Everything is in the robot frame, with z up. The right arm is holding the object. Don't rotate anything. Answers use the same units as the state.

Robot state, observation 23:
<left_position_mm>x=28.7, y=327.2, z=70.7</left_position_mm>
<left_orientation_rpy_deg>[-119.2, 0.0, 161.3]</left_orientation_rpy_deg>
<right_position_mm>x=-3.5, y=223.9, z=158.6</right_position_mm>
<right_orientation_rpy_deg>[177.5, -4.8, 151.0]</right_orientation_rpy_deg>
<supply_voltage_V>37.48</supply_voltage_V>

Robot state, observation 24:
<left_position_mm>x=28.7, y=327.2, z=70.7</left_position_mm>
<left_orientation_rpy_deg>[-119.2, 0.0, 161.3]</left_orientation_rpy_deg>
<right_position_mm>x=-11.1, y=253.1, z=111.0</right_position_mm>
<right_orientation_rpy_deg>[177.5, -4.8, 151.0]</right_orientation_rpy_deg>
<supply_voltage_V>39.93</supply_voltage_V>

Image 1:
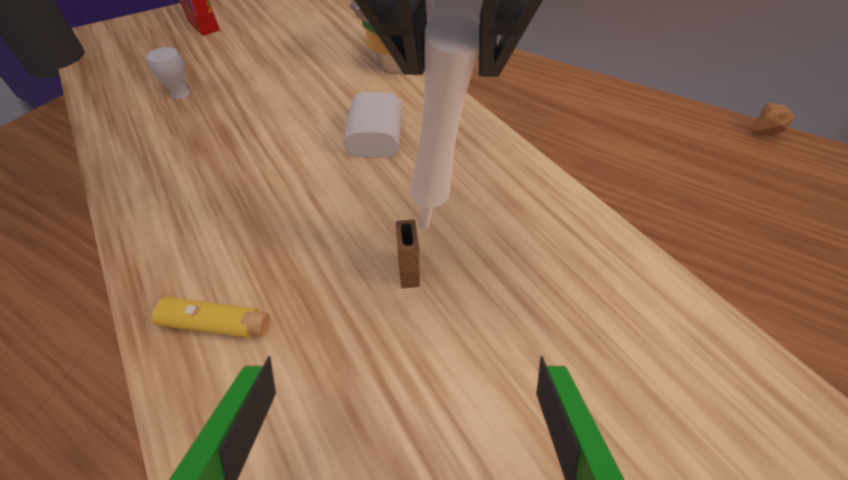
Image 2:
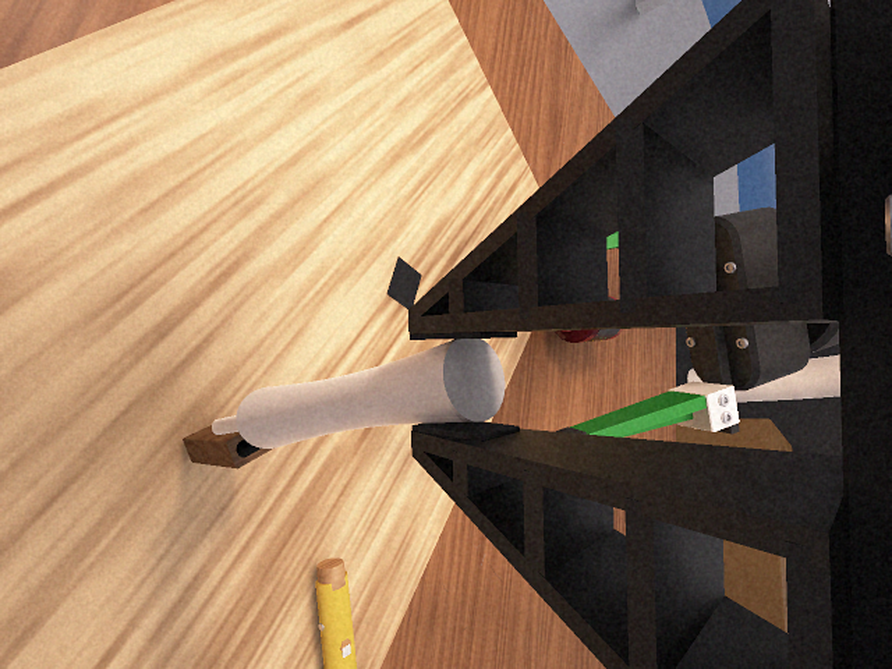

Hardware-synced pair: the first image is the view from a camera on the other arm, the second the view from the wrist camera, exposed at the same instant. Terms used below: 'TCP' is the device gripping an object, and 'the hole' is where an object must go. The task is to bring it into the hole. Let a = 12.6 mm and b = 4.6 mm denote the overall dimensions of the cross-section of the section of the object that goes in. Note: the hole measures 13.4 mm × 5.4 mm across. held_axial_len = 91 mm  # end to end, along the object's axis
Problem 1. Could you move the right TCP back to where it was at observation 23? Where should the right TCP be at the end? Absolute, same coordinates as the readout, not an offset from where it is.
x=-3.5, y=223.9, z=158.6
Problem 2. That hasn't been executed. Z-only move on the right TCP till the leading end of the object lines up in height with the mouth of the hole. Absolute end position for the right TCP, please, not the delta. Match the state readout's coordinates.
x=-11.1, y=253.1, z=109.0
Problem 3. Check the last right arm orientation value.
[177.5, -4.8, 151.0]
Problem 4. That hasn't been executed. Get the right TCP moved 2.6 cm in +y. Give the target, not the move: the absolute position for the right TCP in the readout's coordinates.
x=-11.1, y=279.1, z=111.0
